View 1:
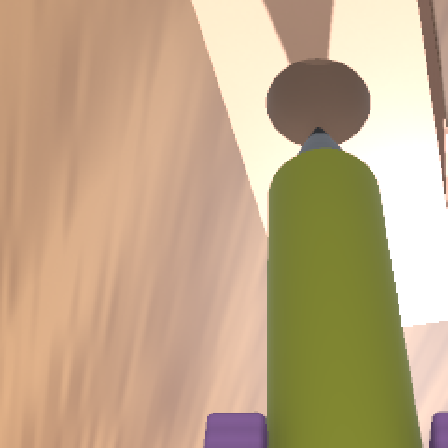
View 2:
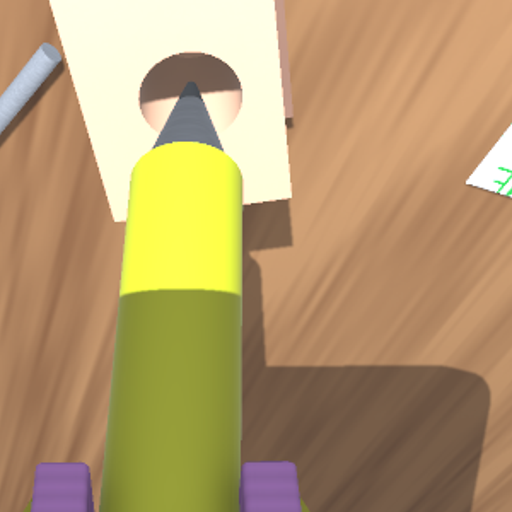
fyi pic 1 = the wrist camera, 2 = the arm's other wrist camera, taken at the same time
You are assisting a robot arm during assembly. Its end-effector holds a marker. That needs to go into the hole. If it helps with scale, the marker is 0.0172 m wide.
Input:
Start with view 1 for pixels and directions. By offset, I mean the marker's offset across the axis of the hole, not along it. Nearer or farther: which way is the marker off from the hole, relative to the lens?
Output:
Farther
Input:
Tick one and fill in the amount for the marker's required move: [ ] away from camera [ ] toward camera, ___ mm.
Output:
Toward camera, 4.0 mm
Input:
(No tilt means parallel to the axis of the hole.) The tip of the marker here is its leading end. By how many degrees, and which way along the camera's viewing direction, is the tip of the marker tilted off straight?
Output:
7.5° away from the camera
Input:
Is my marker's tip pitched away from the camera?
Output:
Yes.
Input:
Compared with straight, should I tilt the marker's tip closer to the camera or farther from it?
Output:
Closer to the camera.
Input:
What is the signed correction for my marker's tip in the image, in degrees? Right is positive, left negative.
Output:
2.2°
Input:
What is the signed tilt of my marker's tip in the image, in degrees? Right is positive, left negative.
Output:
-2.2°
